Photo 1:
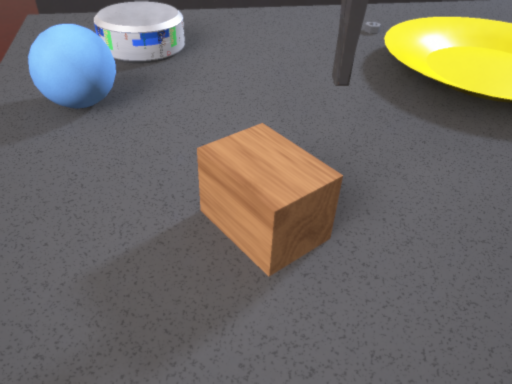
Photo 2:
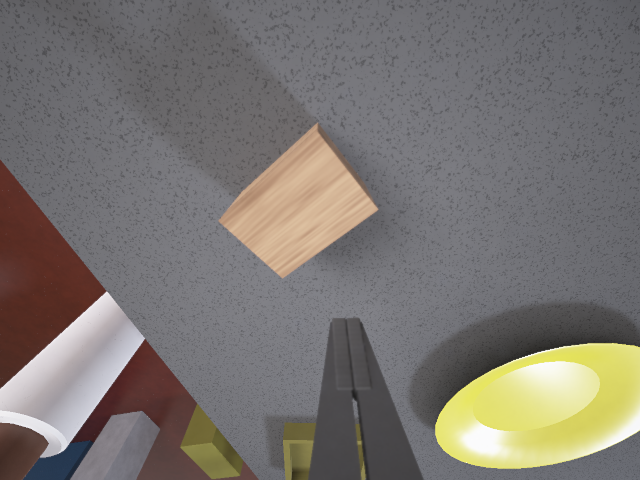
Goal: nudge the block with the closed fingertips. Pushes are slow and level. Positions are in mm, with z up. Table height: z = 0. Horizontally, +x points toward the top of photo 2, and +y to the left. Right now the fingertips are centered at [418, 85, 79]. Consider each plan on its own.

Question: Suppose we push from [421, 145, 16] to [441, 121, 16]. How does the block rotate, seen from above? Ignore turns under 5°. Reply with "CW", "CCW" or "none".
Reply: none

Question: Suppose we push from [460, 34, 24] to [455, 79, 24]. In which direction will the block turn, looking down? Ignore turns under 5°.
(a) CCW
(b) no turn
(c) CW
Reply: b

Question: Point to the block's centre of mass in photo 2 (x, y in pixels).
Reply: [300, 199]
